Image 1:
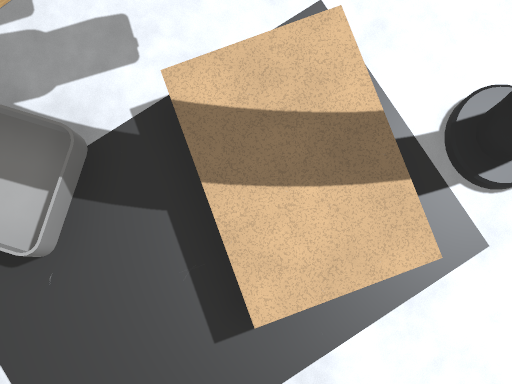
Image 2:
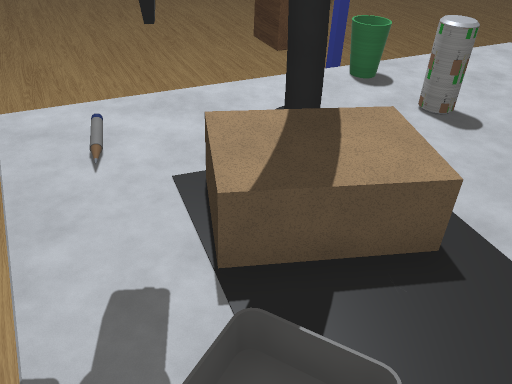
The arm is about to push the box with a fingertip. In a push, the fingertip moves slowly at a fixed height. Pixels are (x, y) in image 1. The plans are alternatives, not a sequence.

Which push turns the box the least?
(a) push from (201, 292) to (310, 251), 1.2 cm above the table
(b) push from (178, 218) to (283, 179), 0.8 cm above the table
(b)

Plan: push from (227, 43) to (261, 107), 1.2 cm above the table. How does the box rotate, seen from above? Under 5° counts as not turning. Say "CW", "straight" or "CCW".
straight

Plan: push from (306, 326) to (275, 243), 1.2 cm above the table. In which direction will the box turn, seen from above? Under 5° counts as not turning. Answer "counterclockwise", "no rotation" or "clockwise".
clockwise

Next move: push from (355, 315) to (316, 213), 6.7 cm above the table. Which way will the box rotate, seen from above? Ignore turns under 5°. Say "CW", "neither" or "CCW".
neither

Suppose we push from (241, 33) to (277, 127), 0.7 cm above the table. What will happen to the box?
It slides along with almost no turn.

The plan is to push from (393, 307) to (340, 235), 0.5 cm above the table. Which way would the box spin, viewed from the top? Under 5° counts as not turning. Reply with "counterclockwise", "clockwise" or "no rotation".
no rotation

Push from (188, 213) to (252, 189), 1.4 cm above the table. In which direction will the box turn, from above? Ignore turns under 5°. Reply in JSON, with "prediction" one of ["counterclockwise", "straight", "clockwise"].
{"prediction": "straight"}

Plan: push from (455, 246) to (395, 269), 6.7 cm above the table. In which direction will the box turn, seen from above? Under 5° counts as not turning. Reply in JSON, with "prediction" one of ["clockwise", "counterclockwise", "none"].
{"prediction": "clockwise"}

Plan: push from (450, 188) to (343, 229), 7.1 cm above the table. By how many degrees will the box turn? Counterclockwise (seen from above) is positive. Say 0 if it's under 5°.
-22

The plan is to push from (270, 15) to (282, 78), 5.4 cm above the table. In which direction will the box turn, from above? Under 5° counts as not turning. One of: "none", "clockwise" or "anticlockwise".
none
